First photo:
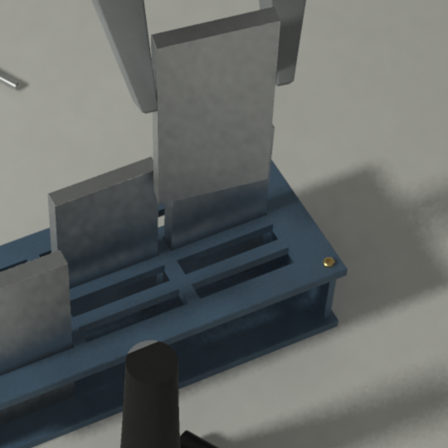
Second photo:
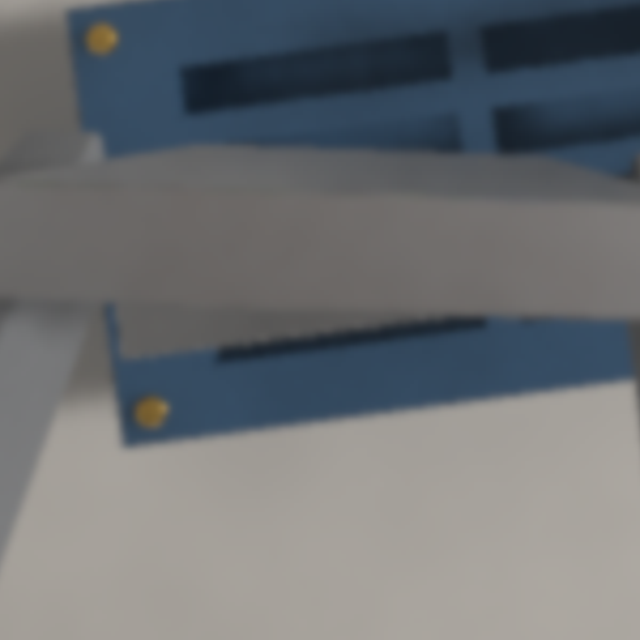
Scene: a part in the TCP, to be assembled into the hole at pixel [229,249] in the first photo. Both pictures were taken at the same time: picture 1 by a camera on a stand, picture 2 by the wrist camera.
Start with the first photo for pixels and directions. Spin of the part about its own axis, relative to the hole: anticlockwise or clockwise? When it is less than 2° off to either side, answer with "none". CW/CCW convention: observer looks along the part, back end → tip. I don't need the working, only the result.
clockwise
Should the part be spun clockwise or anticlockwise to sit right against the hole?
anticlockwise
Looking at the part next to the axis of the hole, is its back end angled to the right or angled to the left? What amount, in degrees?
left, 1°
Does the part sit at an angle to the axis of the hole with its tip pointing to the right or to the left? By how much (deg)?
right, 1°
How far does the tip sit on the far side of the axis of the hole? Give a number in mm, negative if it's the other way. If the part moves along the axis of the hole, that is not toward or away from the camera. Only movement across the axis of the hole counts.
-5.2
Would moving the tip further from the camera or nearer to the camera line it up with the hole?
further
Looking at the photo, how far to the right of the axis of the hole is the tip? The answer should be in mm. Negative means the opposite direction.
-9.1
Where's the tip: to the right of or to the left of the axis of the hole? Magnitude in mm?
left, 9.1 mm
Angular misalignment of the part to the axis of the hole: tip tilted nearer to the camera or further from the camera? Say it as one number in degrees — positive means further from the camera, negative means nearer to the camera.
4
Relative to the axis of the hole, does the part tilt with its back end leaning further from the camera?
no
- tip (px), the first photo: [210, 185]
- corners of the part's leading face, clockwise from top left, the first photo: [153, 190], [262, 165], [267, 179], [158, 205]
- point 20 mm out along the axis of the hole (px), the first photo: [232, 218]
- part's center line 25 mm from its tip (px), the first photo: [212, 145]
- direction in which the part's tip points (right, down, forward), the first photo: [0.06, 0.56, 0.83]
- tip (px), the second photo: [373, 178]
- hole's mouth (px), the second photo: [324, 155]
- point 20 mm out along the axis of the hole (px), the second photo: [310, 168]
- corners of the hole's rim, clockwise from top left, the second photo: [184, 149], [457, 112], [464, 161], [190, 199]
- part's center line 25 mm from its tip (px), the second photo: [369, 189]
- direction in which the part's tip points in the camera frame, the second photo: [-0.02, 0.08, 1.00]
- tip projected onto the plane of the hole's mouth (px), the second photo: [389, 147]
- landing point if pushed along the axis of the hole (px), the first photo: [206, 257]
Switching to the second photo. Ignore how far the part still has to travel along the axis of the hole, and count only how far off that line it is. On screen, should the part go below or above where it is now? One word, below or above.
below
